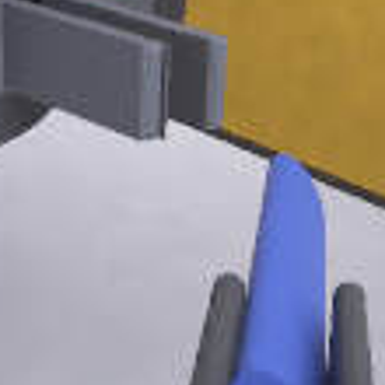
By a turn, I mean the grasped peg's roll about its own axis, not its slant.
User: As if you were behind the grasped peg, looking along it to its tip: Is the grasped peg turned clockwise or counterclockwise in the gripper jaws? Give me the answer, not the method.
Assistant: Counterclockwise
